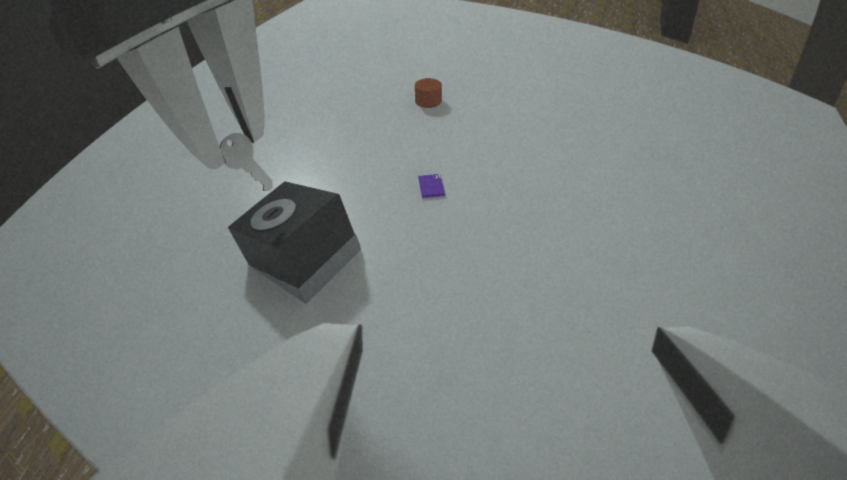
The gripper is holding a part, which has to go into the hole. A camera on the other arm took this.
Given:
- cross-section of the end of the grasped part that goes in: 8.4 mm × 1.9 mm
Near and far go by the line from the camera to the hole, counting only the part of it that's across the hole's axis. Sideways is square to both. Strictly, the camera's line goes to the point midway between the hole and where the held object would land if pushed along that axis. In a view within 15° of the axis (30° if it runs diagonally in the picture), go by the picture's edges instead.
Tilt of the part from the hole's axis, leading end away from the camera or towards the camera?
towards
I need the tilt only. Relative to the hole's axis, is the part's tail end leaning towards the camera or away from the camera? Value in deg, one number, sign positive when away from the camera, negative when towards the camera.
10
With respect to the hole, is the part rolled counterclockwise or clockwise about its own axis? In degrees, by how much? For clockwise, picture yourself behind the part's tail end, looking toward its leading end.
Hard to tell from this view: probably between 10° clockwise and 22° counterclockwise. A closer look or another angle would help.
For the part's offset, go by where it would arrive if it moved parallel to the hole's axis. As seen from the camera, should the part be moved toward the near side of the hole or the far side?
far
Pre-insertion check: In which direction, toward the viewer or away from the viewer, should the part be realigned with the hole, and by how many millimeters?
Away from the viewer, 8.7 mm
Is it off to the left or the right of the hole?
right
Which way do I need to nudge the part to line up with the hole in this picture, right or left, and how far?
Left, 5.1 mm
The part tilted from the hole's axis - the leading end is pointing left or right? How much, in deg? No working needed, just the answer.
17° right
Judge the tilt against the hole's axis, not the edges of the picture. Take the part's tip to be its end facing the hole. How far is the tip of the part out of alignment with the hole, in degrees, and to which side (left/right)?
17 degrees, right
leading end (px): [270, 189]
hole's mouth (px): [272, 213]
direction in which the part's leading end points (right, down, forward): [0.53, 0.67, 0.53]
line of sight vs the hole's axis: 62°
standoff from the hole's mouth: 19.4 mm
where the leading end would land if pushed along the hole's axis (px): [282, 216]
